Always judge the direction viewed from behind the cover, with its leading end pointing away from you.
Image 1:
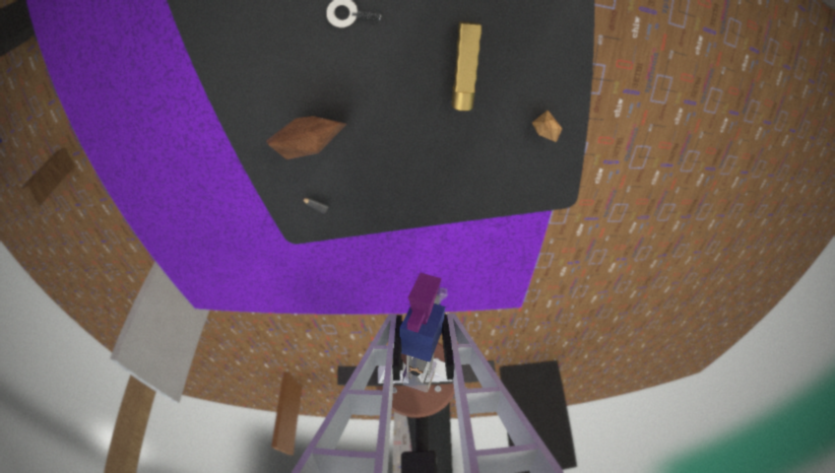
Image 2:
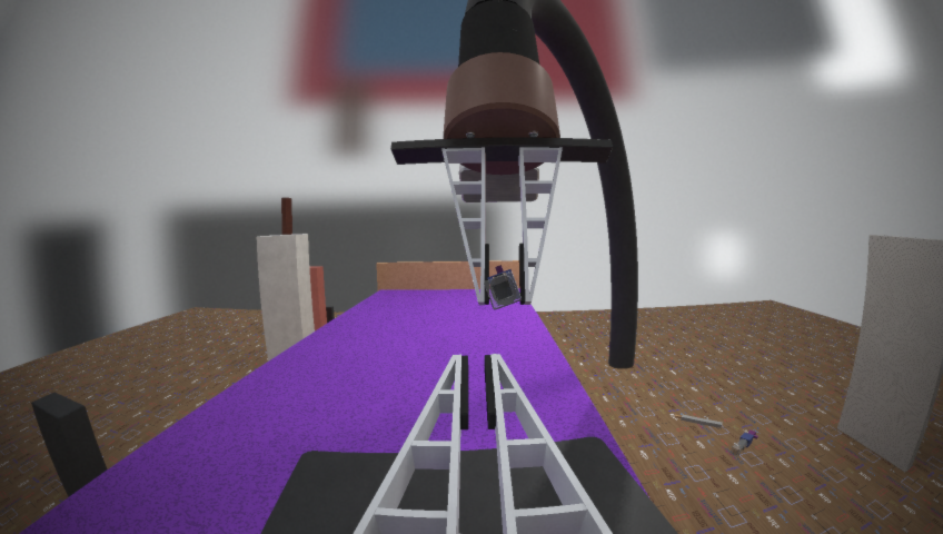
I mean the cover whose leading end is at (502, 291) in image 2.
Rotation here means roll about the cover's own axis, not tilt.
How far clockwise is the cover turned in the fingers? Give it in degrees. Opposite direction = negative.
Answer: +20
